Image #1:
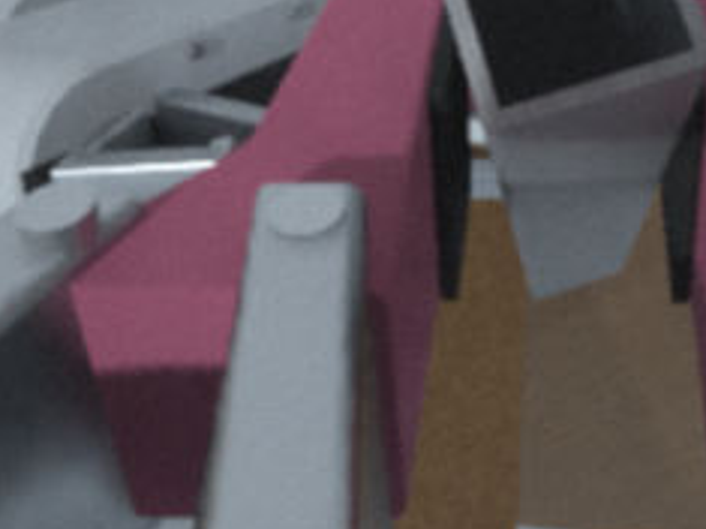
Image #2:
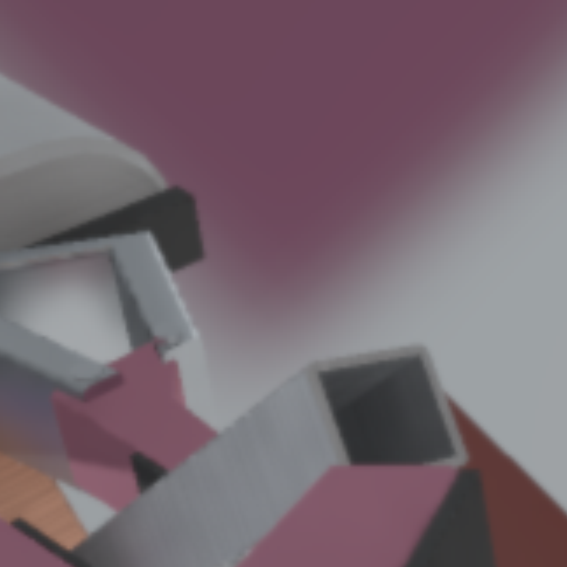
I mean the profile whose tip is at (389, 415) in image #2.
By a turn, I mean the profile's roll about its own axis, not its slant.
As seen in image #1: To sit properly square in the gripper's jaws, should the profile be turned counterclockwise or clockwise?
Clockwise
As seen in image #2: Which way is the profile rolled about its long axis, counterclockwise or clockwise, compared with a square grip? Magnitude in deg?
Clockwise, 18°
